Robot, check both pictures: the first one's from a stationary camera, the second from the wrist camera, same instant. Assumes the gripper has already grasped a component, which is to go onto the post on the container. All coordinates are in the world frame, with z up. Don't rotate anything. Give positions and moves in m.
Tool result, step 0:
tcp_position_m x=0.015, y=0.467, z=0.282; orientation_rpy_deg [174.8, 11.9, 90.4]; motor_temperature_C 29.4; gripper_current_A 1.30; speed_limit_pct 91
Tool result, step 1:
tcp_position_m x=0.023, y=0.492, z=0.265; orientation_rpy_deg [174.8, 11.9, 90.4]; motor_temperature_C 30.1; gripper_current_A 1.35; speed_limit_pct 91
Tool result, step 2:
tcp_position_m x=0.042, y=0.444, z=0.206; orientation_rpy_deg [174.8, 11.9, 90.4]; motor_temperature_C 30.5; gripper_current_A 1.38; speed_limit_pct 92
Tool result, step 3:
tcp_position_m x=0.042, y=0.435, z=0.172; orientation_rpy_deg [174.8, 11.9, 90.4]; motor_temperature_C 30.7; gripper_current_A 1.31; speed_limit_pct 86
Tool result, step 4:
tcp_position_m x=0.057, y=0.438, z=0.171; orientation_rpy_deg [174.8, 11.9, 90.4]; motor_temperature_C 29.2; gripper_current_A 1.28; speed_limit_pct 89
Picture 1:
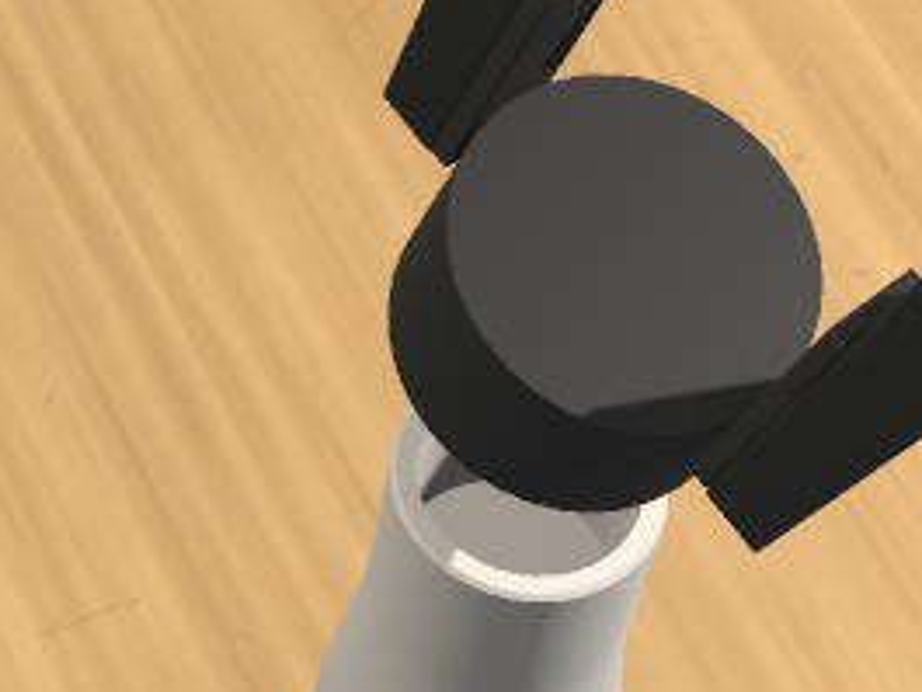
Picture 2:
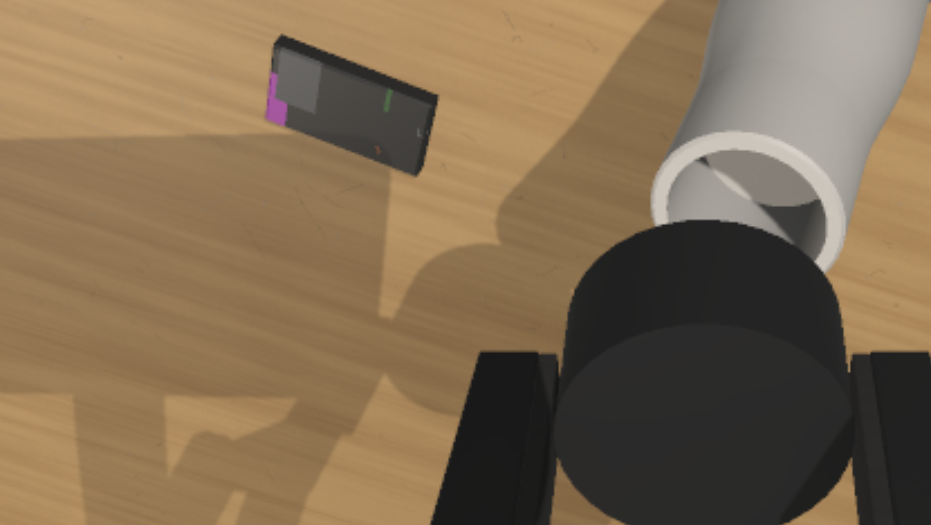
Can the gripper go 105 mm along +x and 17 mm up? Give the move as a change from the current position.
x=0.105, y=0.000, z=0.017
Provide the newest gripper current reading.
1.28 A
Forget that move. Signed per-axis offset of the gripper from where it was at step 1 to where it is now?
x=0.034, y=-0.054, z=-0.094
